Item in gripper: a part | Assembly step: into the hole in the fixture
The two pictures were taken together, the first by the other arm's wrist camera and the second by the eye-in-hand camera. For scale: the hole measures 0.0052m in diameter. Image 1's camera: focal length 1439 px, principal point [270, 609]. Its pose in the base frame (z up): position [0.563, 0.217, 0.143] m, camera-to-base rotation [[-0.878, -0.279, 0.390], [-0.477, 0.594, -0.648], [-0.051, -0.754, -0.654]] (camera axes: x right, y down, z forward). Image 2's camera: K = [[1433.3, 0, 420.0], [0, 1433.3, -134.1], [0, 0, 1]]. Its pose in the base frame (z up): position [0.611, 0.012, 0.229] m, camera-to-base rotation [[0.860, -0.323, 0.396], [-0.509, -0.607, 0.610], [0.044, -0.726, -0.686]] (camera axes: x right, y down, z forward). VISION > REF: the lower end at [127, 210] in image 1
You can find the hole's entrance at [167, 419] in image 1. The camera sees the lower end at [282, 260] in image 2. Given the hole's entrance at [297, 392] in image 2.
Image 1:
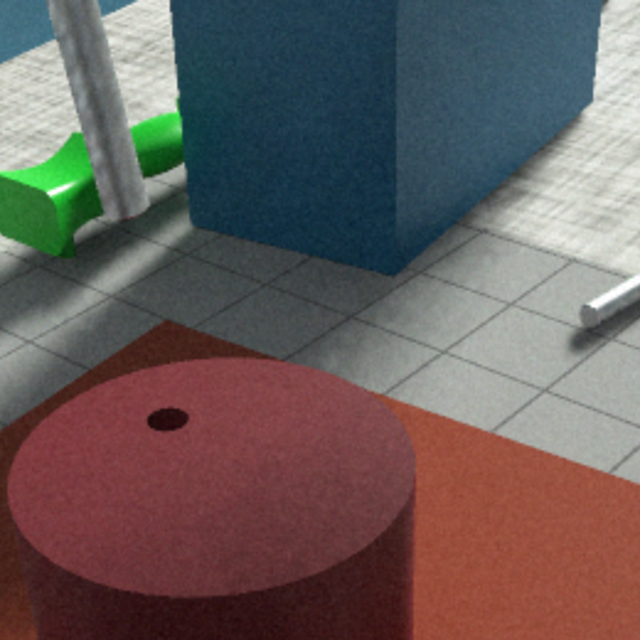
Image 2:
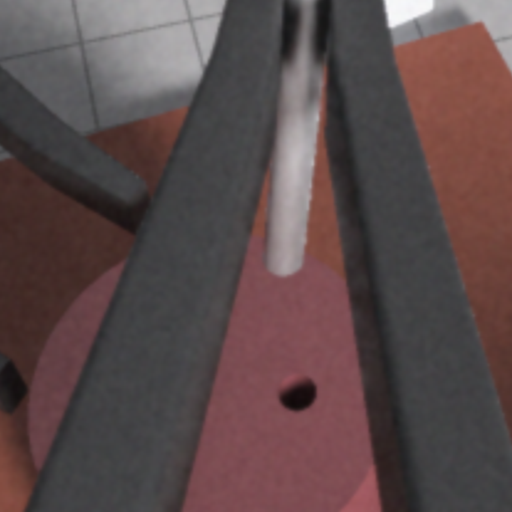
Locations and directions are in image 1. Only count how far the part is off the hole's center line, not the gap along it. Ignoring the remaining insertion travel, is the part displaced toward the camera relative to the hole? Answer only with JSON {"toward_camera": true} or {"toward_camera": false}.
{"toward_camera": true}

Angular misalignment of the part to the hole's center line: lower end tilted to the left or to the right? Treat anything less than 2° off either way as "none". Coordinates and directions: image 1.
right

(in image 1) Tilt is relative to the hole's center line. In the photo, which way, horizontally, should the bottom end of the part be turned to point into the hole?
Left

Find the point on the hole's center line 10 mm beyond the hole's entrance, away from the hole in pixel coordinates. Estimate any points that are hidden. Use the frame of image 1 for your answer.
[159, 348]

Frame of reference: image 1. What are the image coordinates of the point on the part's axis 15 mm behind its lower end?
[91, 74]

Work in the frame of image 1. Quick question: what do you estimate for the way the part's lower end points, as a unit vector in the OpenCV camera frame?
[0.18, 0.75, 0.64]

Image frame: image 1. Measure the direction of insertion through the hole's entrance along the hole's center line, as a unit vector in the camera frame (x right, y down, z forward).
[0.05, 0.75, 0.65]

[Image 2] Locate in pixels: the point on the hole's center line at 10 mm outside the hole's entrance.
[296, 355]

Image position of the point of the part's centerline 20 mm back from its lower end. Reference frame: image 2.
[293, 149]

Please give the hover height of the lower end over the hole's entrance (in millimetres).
28.7

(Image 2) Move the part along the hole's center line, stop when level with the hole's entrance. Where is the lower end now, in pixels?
[287, 374]

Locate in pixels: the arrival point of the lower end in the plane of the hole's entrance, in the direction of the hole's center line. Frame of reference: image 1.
[154, 432]

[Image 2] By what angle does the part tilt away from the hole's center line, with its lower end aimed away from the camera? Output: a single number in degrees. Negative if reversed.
-6
